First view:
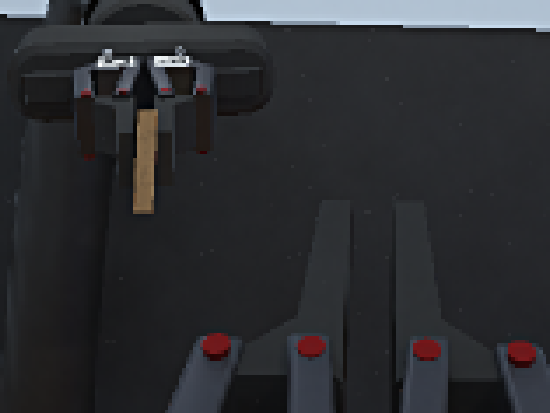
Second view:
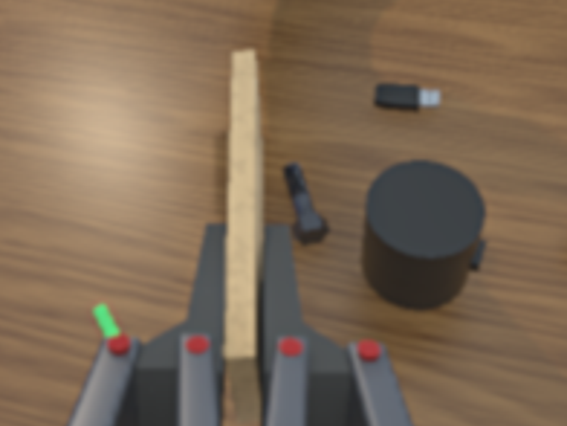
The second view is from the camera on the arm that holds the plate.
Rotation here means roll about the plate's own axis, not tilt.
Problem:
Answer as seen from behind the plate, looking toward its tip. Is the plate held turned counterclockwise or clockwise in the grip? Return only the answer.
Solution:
Counterclockwise
